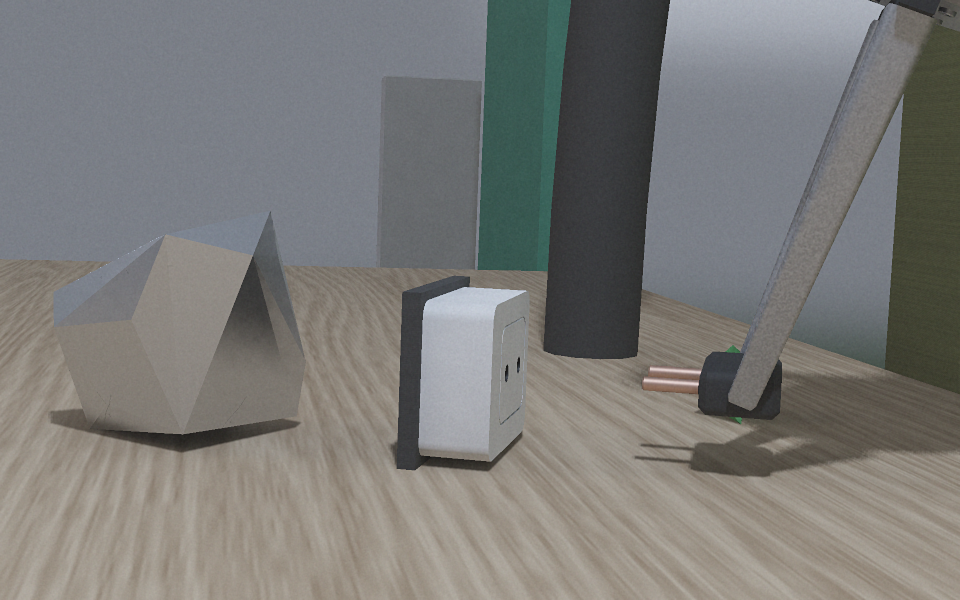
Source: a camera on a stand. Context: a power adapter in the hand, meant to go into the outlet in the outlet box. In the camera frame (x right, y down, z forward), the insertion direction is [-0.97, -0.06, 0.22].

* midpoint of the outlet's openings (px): (512, 369)
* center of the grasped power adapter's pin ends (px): (645, 377)
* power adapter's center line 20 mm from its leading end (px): (710, 382)
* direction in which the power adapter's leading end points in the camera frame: [-0.97, -0.06, 0.22]
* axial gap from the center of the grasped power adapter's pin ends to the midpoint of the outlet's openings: 4.22 cm
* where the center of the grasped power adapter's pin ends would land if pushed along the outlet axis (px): (514, 367)

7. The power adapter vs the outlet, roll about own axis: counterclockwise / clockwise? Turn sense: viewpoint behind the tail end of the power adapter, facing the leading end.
counterclockwise

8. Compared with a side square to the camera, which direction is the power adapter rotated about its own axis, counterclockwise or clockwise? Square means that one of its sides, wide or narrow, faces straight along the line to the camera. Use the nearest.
counterclockwise

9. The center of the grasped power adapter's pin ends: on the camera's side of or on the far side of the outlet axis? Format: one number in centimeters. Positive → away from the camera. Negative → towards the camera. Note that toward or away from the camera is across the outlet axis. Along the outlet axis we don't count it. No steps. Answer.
0.20

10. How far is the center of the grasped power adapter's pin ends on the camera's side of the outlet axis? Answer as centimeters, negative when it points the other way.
-0.20
